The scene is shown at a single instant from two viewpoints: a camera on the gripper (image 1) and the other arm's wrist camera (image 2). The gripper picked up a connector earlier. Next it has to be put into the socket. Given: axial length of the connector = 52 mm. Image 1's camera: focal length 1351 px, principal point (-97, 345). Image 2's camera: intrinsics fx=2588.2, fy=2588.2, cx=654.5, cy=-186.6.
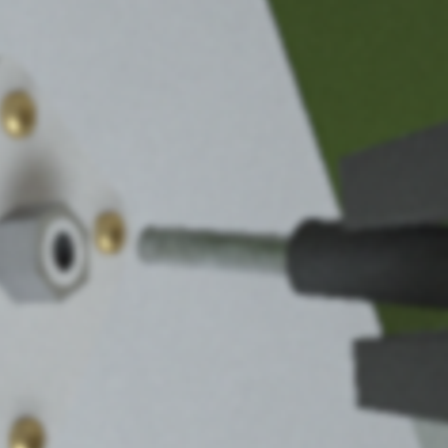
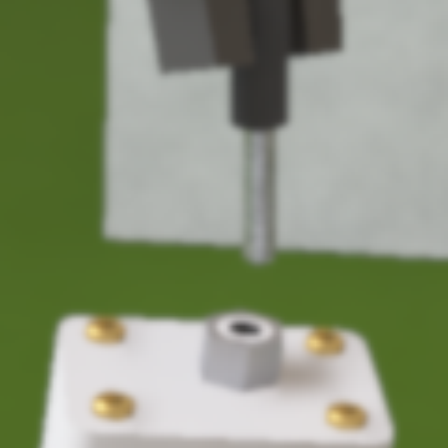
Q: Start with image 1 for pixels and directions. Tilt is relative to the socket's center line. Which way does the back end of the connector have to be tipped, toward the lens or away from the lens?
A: Away from the lens
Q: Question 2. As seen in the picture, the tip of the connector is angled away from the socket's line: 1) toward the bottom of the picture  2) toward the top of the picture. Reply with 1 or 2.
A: 2
